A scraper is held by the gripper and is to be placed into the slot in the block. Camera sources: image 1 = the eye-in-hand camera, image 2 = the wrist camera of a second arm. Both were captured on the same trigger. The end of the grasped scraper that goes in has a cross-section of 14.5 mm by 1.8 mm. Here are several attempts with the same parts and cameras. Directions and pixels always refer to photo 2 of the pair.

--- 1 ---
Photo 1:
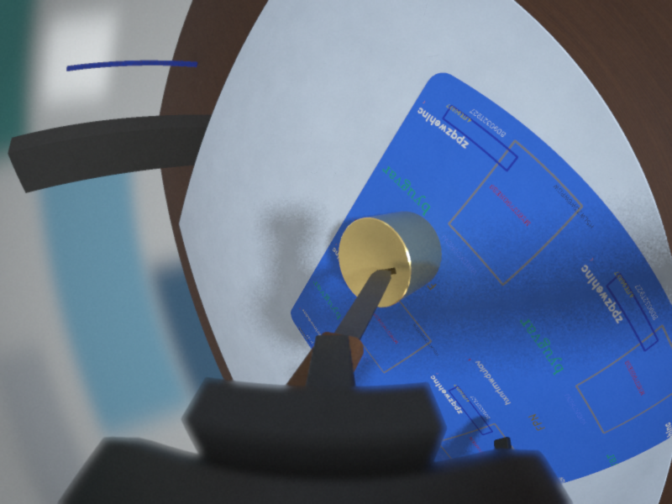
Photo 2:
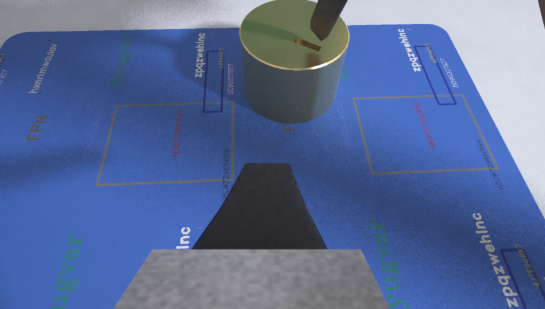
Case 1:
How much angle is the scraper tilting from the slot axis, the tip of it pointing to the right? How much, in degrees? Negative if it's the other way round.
-8.9
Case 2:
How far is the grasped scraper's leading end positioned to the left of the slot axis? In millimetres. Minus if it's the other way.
-4.5
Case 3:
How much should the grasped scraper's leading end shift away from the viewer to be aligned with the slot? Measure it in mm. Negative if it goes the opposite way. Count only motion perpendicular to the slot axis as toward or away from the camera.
-0.7
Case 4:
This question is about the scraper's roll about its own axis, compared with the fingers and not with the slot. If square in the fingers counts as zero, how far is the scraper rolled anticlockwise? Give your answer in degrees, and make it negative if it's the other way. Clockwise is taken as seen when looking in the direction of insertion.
2.5
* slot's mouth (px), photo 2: [307, 44]
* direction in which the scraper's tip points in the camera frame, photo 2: [-0.11, 0.17, 0.98]

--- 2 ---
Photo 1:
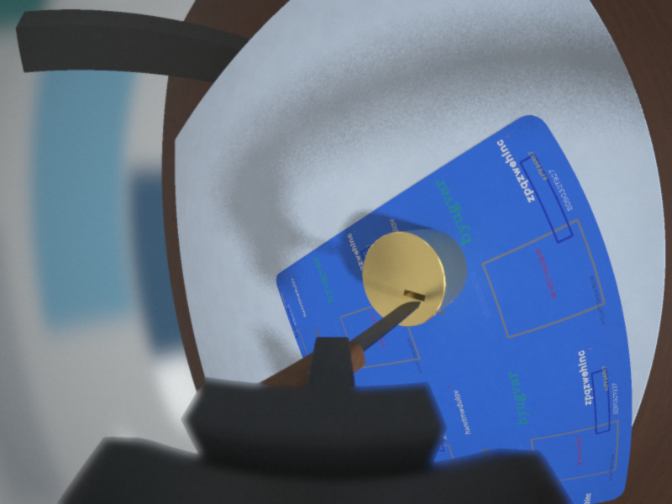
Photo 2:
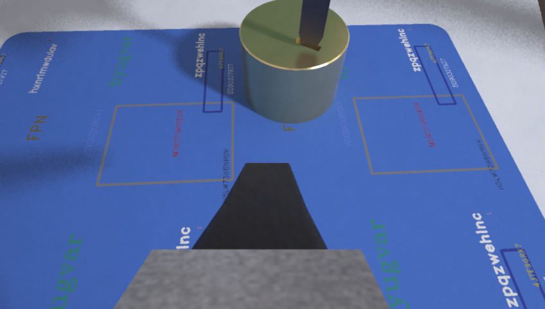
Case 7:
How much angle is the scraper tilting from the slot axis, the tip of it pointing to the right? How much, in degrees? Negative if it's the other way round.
-1.1
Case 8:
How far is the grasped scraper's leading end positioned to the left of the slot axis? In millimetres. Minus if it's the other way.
-1.1
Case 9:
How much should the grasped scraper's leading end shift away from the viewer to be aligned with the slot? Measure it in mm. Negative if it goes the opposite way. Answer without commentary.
4.2
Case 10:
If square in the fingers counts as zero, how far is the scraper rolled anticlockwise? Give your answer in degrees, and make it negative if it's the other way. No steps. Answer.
17.6
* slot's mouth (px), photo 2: [307, 44]
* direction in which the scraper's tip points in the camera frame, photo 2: [-0.02, 0.46, 0.89]

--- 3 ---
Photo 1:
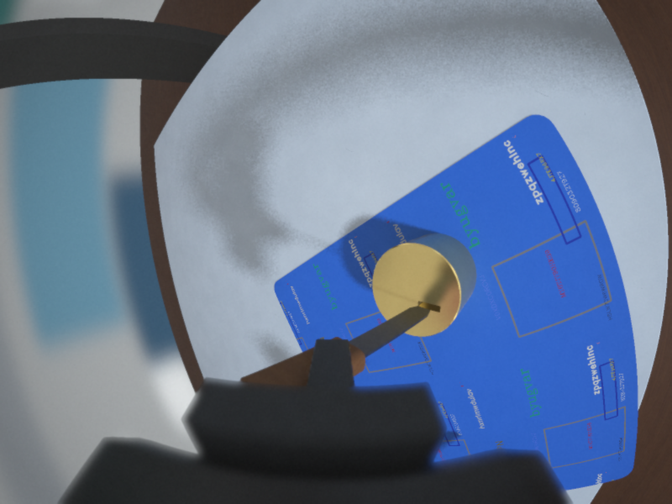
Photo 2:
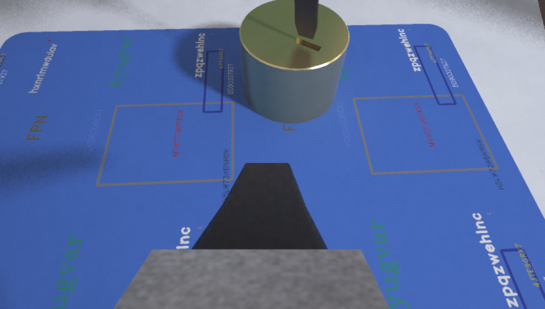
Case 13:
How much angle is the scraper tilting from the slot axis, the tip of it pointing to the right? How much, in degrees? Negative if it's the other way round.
5.4
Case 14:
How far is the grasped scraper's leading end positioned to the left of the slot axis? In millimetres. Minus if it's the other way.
1.7
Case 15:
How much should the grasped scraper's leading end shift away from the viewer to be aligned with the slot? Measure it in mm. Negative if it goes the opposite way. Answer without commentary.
-0.7
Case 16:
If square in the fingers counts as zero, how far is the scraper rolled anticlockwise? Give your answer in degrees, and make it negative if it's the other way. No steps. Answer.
-2.0
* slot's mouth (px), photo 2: [307, 44]
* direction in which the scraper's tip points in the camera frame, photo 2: [0.07, 0.60, 0.80]
